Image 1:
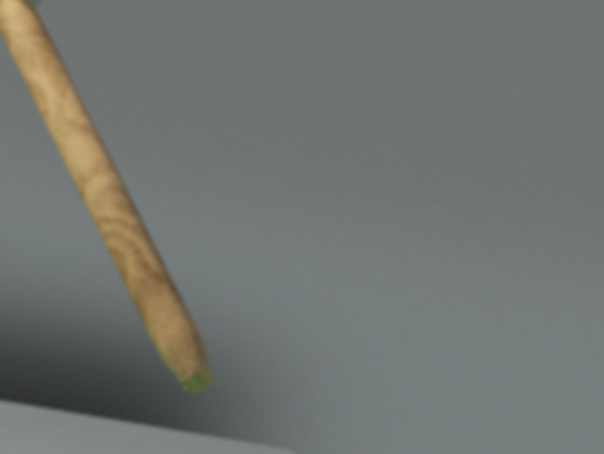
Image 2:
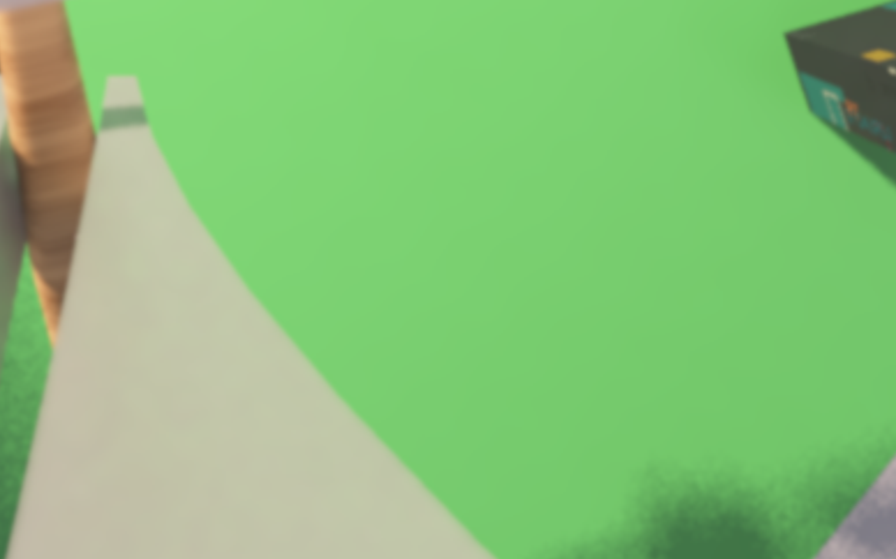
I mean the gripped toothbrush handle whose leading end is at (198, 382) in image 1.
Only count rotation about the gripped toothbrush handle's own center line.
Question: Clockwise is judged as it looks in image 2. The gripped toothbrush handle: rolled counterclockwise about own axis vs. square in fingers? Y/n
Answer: Yes
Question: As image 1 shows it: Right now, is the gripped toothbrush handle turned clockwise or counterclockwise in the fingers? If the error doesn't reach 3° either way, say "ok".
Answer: Clockwise
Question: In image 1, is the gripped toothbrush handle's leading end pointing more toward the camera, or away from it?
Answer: Toward
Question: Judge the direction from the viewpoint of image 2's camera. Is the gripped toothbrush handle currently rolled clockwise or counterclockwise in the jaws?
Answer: Counterclockwise
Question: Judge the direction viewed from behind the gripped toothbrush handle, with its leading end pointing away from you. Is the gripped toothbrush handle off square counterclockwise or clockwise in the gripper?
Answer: Counterclockwise
